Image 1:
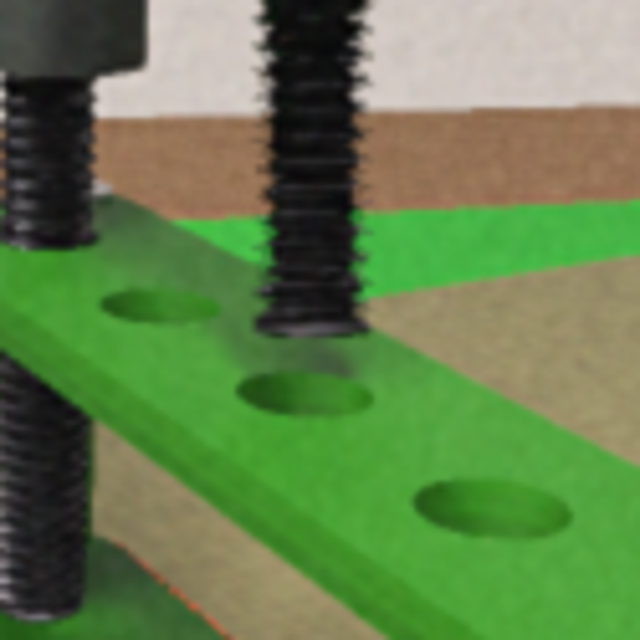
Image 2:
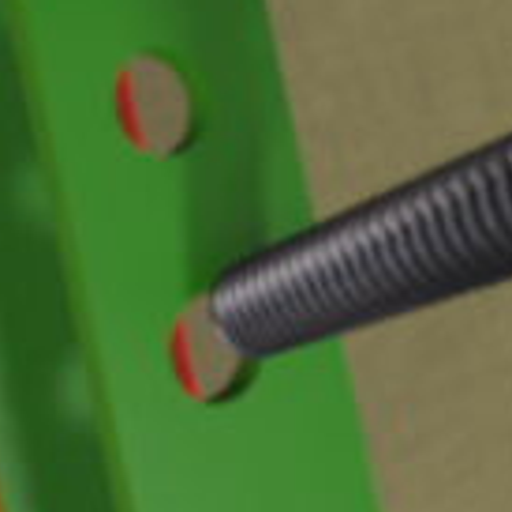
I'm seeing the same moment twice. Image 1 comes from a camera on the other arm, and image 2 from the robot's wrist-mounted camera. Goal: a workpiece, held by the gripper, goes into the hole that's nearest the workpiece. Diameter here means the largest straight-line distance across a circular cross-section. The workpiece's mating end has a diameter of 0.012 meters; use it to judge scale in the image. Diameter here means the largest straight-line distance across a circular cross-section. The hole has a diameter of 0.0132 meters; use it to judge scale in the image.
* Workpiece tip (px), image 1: x=312, y=333
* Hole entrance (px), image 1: x=304, y=394
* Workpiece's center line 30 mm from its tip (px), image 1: x=313, y=12
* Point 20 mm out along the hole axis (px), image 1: x=319, y=186
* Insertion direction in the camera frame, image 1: [-0.05, 0.92, 0.38]
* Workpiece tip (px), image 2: x=249, y=310
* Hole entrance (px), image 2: x=217, y=348
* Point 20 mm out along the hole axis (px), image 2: x=312, y=359
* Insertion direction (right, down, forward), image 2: [-0.48, 0.12, 0.87]
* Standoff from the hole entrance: 4.5 mm
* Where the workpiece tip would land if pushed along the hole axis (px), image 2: x=229, y=309
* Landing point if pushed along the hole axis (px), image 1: x=309, y=377

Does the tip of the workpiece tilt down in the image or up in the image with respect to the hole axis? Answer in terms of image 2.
Down

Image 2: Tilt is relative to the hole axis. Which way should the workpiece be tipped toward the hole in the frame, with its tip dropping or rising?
rising

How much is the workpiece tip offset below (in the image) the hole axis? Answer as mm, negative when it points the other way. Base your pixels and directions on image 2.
-4.7

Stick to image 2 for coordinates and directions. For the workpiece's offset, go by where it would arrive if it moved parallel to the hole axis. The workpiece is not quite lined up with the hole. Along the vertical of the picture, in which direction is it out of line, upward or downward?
Upward

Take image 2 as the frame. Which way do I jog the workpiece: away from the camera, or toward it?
toward

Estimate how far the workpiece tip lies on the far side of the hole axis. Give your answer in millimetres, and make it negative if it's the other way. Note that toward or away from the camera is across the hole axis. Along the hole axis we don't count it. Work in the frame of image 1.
4.9

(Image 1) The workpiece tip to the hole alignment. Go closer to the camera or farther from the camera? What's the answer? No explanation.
Closer
